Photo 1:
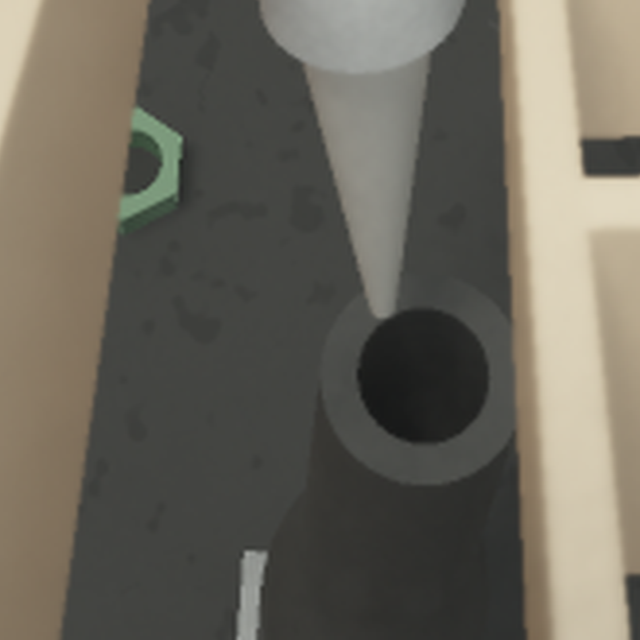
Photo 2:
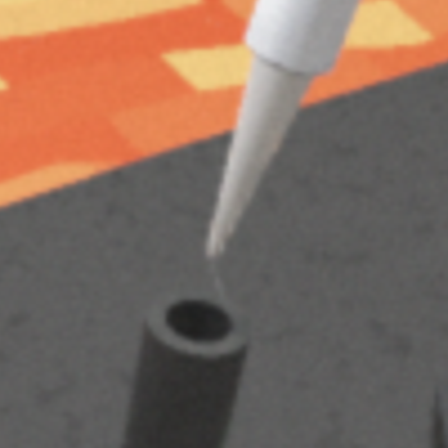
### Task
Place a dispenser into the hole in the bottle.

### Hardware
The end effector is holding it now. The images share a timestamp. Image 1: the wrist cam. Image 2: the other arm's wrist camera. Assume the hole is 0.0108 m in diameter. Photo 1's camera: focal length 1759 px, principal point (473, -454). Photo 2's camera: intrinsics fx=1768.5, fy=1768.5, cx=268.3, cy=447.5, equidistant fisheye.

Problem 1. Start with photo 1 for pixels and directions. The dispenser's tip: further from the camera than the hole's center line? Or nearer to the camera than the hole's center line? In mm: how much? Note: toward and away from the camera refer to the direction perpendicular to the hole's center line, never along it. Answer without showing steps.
0 mm

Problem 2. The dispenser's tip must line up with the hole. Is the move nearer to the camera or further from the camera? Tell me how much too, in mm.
0 mm

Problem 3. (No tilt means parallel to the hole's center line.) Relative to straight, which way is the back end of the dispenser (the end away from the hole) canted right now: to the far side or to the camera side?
Far side

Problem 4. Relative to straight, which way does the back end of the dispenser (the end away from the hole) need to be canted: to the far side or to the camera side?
Camera side

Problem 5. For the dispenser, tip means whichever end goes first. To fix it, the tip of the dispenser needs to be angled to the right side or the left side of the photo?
It needs to be angled to the left side.

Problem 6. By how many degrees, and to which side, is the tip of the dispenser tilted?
8.4° to the right

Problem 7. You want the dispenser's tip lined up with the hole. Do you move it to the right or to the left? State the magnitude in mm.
4 mm right
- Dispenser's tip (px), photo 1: (382, 306)
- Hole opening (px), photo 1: (423, 374)
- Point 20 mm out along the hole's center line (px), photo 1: (448, 263)
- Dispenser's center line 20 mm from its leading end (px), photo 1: (372, 137)
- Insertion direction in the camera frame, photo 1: [-0.11, 0.73, 0.68]
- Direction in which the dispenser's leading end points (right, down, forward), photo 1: [0.01, 0.84, 0.55]
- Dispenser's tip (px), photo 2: (212, 253)
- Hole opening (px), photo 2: (199, 321)
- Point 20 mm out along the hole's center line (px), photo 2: (221, 216)
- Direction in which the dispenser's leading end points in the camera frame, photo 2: [-0.33, 0.79, 0.51]
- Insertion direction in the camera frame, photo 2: [-0.19, 0.73, 0.65]
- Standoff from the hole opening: 10 mm
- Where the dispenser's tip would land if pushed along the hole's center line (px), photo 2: (202, 305)
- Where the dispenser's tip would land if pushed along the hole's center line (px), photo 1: (373, 360)
